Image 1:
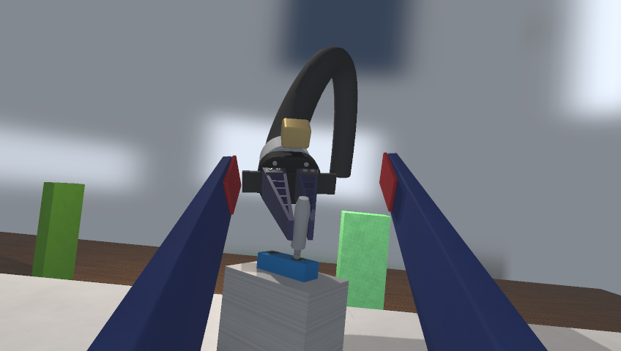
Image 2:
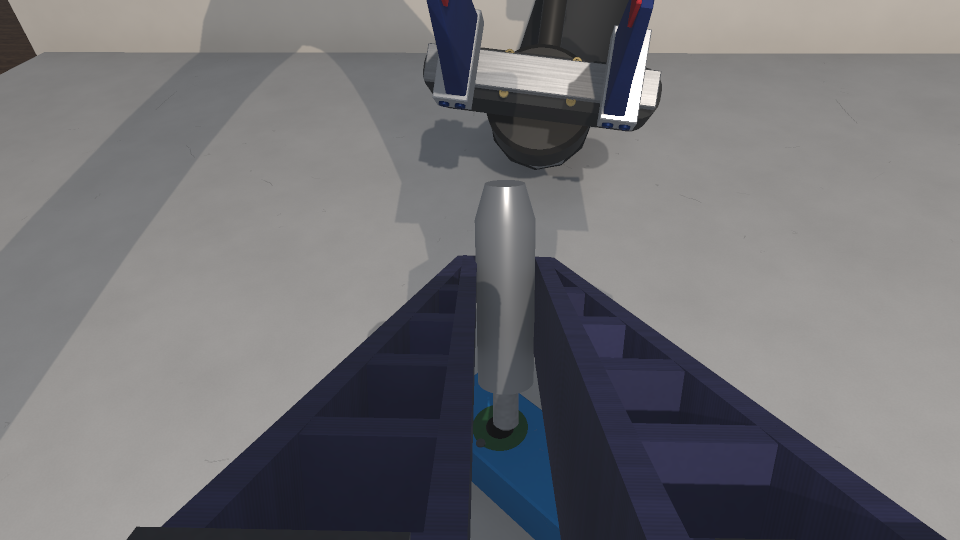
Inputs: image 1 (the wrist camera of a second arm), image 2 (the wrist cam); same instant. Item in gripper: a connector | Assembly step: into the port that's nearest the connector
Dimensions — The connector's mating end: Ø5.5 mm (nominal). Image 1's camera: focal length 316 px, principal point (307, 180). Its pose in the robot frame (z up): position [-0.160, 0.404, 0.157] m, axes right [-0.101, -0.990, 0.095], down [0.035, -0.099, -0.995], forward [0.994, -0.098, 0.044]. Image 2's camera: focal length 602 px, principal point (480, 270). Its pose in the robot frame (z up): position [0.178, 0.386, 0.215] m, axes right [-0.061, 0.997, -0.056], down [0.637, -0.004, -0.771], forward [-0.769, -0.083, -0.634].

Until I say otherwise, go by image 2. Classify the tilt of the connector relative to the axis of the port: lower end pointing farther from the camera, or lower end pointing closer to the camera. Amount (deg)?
21 degrees closer
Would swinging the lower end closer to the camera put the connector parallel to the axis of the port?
no
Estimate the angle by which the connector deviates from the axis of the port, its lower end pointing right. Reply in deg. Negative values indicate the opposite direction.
-2
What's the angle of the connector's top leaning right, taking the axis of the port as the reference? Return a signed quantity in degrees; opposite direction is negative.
2
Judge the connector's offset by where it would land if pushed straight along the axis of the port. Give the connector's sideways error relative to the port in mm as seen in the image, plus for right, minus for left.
+1.3 mm
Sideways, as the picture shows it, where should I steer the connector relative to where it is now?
Further left
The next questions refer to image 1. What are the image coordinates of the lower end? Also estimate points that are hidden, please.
(296, 258)
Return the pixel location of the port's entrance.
(298, 259)
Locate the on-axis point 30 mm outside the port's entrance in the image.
(301, 222)
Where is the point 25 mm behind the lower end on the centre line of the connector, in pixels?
(299, 230)
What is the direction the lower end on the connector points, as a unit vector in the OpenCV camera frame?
[-0.11, 0.94, 0.32]
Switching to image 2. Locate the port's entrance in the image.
(500, 426)
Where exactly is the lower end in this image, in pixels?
(505, 425)
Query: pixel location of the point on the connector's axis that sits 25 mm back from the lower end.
(505, 319)
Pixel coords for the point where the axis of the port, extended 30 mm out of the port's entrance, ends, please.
(494, 329)
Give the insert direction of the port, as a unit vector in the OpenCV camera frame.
[0.06, 0.77, 0.63]
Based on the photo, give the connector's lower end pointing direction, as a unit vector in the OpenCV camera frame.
[0.02, 0.95, 0.31]
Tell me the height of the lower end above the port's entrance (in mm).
0.8
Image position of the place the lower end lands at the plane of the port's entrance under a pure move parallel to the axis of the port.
(506, 427)
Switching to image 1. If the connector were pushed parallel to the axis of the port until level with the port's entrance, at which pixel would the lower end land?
(296, 259)
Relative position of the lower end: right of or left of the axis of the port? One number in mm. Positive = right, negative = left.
-1.3
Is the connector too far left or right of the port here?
left
